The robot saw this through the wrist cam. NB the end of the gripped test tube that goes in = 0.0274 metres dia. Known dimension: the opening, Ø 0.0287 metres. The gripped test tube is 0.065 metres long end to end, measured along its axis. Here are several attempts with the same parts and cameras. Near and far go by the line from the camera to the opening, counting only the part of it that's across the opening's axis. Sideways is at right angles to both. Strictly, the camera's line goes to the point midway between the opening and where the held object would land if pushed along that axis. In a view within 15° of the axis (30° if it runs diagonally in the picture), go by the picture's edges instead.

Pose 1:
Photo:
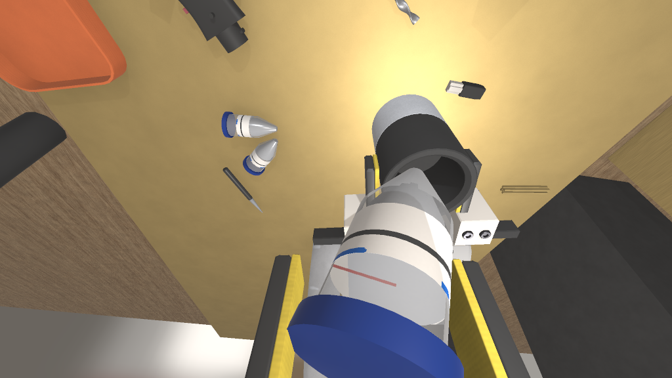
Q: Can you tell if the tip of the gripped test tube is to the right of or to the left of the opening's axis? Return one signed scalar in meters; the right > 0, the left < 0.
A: -0.003
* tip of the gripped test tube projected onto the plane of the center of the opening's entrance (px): [412, 170]
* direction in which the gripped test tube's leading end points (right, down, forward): [0.37, -0.60, 0.71]
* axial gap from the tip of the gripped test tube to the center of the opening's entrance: 0.003 m

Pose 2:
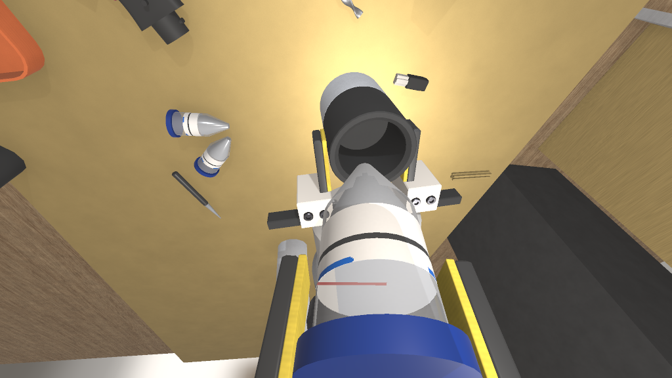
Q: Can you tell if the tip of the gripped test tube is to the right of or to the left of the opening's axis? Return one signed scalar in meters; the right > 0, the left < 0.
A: -0.006
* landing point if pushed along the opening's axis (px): [358, 154]
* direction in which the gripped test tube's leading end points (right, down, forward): [0.03, -0.65, 0.76]
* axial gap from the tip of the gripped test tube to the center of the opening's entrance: 0.011 m

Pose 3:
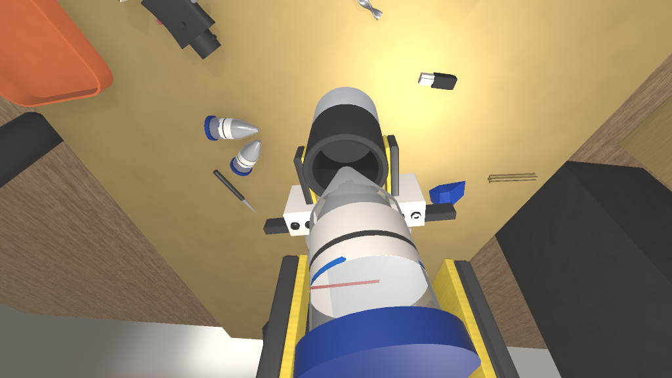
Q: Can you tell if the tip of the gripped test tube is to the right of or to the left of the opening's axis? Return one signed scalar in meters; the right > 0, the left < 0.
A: 0.000
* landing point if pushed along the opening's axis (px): [346, 159]
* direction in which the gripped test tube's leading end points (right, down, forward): [-0.08, -0.62, 0.78]
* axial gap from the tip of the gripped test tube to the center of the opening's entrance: 0.010 m

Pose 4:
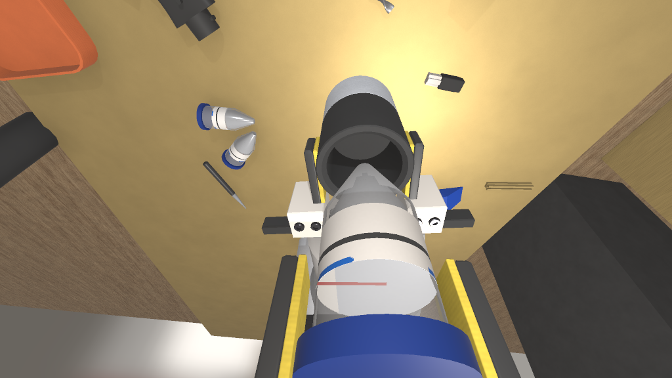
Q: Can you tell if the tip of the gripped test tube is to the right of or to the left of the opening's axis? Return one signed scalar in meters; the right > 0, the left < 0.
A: 0.000
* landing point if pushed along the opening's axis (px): [364, 170]
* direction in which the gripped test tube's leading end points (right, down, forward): [0.03, -0.65, 0.76]
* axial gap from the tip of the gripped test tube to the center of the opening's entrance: 0.000 m

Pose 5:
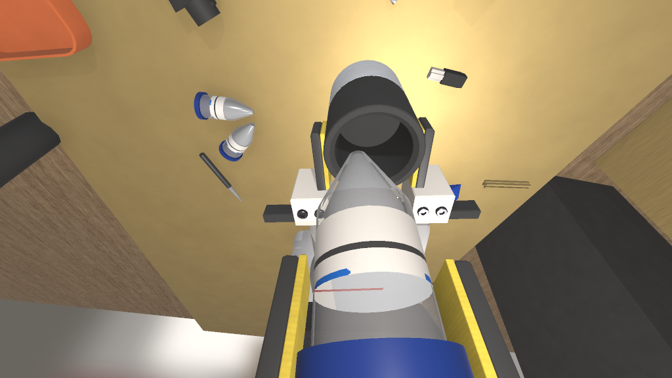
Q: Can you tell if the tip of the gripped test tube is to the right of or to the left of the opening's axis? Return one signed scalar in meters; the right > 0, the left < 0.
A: -0.006
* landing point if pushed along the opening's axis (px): [357, 154]
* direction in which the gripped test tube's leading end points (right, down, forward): [-0.01, -0.75, 0.66]
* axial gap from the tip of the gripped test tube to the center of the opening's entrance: 0.002 m

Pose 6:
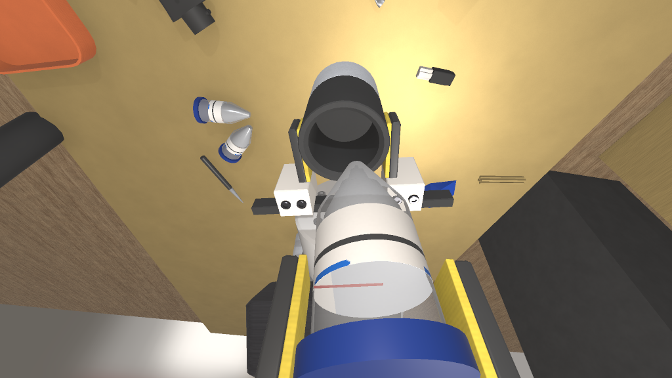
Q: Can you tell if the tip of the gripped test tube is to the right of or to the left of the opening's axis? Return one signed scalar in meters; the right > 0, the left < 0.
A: 0.005
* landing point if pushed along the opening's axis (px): [355, 152]
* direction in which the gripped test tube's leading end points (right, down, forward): [-0.02, -0.67, 0.74]
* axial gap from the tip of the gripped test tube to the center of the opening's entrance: 0.011 m

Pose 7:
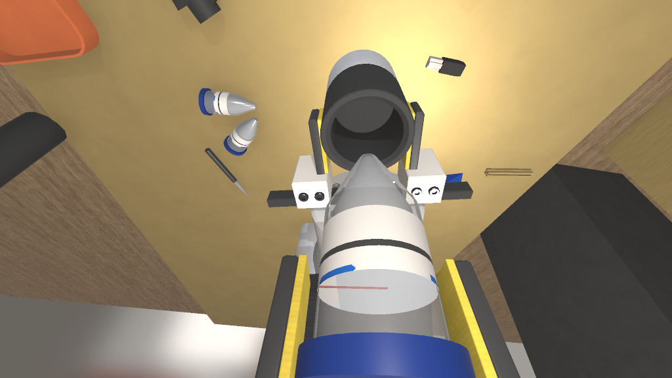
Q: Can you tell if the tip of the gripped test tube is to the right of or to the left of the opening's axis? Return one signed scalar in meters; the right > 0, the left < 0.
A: -0.001
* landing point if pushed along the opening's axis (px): [366, 142]
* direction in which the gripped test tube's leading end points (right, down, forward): [0.05, -0.73, 0.68]
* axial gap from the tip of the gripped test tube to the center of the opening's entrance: 0.012 m

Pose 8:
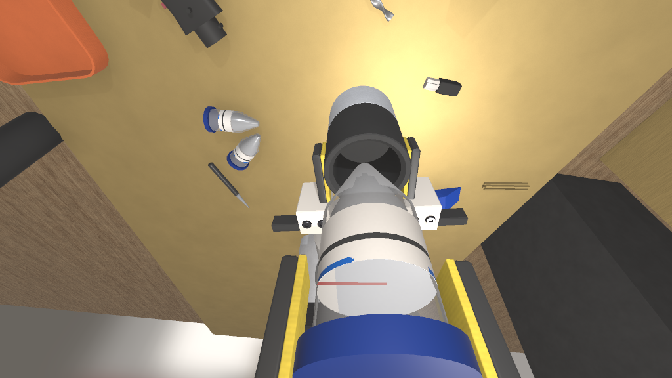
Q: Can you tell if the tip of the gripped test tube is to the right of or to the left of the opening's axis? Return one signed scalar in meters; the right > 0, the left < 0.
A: -0.001
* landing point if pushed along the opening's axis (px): [363, 158]
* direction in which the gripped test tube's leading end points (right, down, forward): [0.03, -0.65, 0.76]
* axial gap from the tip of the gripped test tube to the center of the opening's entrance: 0.008 m
